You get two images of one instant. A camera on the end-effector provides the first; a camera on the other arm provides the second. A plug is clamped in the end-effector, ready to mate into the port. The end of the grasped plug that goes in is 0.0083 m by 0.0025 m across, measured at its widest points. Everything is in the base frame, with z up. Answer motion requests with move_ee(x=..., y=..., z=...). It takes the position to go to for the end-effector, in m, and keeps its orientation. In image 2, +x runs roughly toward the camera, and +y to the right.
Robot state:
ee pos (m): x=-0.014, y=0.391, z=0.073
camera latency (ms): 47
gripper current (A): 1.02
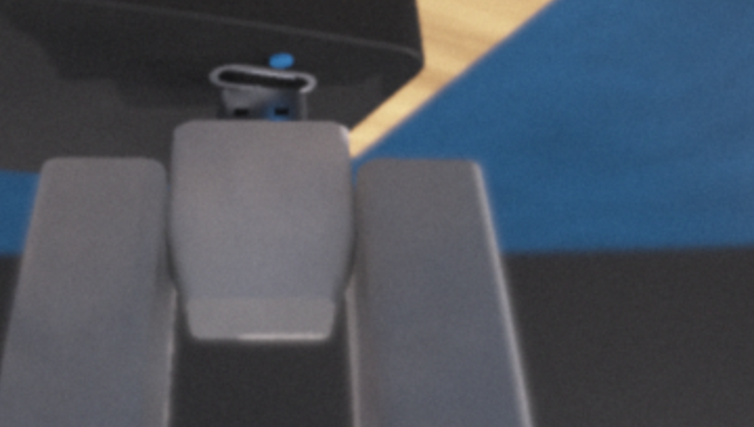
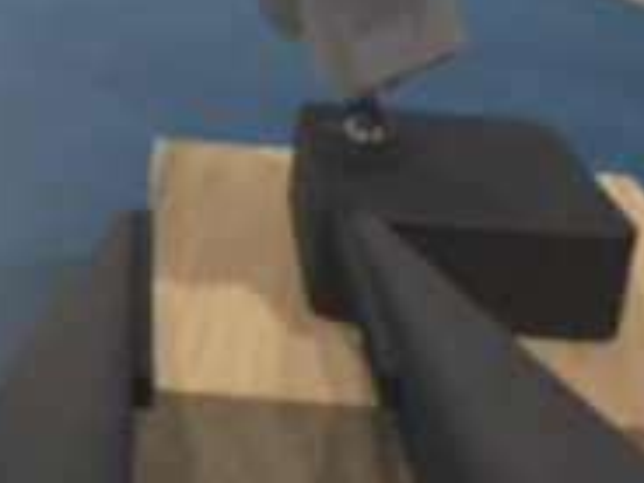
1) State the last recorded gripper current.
1.02 A

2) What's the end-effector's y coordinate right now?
0.391 m
